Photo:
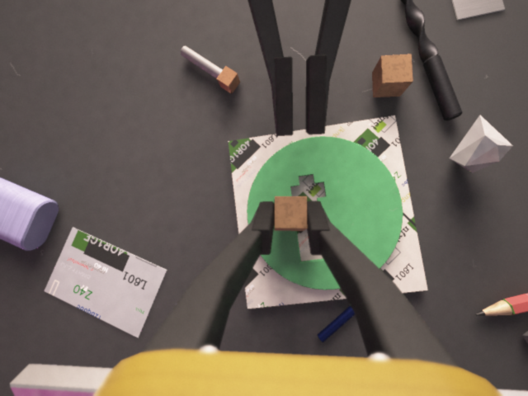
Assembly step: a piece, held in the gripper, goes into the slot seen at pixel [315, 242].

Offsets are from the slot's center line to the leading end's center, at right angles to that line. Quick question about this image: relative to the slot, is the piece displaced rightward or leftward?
It's displaced leftward.
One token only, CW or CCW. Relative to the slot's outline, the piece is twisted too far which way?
CW
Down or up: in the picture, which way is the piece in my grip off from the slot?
up
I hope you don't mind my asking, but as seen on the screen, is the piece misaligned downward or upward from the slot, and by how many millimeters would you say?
Upward, 18 mm
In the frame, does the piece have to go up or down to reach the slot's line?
It has to go down in the frame.
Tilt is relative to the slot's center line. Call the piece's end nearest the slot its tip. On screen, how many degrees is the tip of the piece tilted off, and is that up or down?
5°, down
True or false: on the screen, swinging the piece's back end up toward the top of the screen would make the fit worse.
True
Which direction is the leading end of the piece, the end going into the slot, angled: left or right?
left
